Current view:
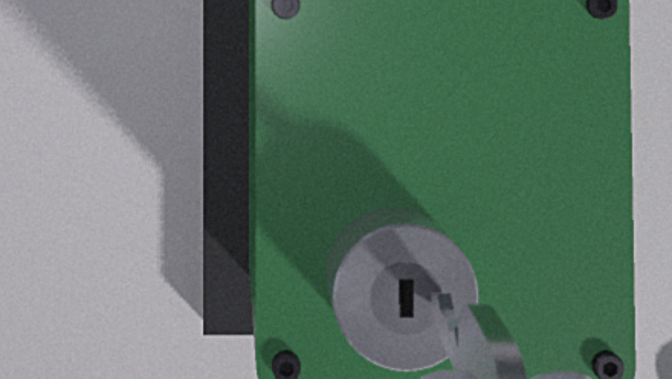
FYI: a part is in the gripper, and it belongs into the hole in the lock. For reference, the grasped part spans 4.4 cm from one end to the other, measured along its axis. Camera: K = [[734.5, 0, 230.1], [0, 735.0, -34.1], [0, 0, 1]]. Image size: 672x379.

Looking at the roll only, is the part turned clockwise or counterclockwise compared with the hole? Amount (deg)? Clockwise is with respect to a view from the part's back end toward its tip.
0°
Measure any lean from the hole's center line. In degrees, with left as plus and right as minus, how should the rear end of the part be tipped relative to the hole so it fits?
-5°
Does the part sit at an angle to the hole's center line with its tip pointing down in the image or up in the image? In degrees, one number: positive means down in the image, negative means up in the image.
0
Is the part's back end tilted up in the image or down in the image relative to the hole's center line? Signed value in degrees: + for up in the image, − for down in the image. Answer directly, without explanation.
0
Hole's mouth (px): (406, 298)
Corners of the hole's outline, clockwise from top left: (398, 278), (413, 278), (414, 317), (399, 317)
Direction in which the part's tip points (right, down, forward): [0.08, 0.03, 1.00]
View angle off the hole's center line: 25°
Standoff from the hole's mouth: 0.2 mm
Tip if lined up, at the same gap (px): (406, 298)
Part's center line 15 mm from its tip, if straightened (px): (466, 340)
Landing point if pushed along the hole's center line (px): (437, 297)
